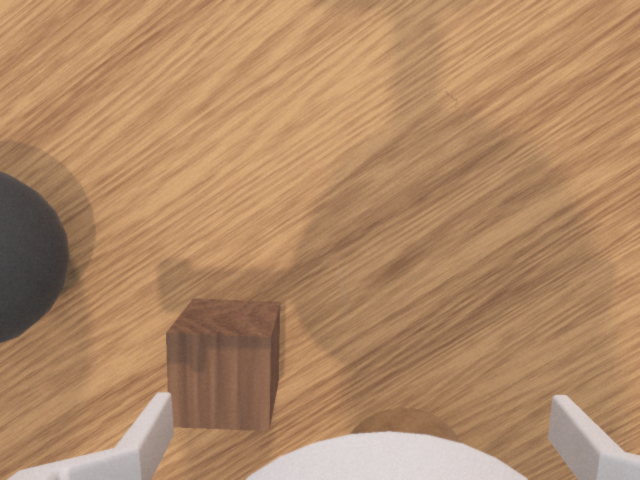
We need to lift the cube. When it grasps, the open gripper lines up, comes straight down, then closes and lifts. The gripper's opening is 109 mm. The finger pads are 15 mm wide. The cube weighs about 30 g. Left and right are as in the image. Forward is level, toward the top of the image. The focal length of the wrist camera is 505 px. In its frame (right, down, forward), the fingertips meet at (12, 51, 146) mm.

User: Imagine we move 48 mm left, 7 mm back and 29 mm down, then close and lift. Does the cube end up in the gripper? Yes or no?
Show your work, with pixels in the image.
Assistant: Open fingertips: (61, 387) and (372, 389)
Their height above the table: 41 mm
Way in: clear.
Between the pads: nothing. They close 4 mm short of it.
Answer: No

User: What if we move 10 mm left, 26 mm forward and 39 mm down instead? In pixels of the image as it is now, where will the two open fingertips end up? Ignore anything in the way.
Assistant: (173, 288) and (482, 290)

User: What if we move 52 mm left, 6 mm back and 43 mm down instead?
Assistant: (69, 365) and (358, 367)

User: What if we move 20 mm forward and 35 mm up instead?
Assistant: (119, 419) and (629, 423)

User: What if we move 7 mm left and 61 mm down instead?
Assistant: (200, 332) and (468, 334)
